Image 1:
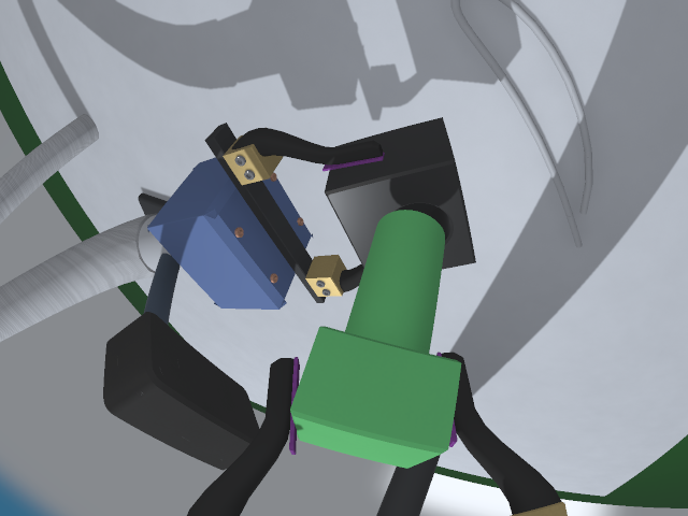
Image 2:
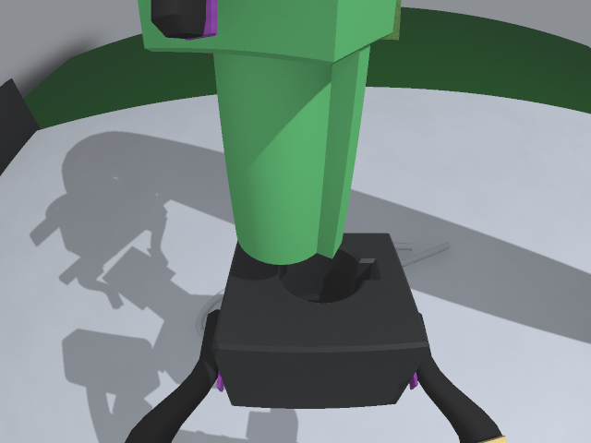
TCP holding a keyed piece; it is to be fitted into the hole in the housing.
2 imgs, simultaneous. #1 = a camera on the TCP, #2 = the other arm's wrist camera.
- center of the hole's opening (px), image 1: (418, 230)
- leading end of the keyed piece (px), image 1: (410, 234)
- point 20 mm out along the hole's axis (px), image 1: (421, 266)
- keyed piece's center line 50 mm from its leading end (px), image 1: (382, 361)
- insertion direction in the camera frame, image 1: [0.10, -0.72, 0.68]
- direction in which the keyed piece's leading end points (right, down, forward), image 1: [0.26, -0.75, 0.61]
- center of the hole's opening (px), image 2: (320, 268)
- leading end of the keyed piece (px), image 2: (281, 231)
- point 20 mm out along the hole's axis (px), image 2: (325, 214)
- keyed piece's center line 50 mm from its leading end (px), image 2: (279, 46)
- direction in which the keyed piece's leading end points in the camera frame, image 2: [-0.02, 0.72, 0.69]
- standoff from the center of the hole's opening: 15 mm
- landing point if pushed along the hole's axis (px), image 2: (282, 270)
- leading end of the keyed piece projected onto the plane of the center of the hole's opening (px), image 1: (409, 209)
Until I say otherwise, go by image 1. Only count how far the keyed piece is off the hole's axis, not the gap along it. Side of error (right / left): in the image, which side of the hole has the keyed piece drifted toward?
Left
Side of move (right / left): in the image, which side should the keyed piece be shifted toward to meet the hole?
Right
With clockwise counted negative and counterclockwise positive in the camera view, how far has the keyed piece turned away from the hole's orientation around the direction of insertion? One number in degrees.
-27°
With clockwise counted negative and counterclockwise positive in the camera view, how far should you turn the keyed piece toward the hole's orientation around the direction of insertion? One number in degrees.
+27°
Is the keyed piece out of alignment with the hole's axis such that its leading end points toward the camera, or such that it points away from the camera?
toward
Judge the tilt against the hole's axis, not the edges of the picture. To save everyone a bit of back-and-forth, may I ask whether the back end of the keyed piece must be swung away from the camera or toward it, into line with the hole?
Toward
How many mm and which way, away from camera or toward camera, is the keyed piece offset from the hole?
12 mm toward the camera.
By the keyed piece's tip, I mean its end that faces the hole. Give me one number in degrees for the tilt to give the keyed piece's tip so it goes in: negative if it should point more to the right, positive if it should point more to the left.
+10°
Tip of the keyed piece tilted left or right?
Right
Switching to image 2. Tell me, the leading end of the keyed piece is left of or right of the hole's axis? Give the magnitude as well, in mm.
left, 12 mm
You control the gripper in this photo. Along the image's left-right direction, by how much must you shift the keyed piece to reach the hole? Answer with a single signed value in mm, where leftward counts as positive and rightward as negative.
-12 mm
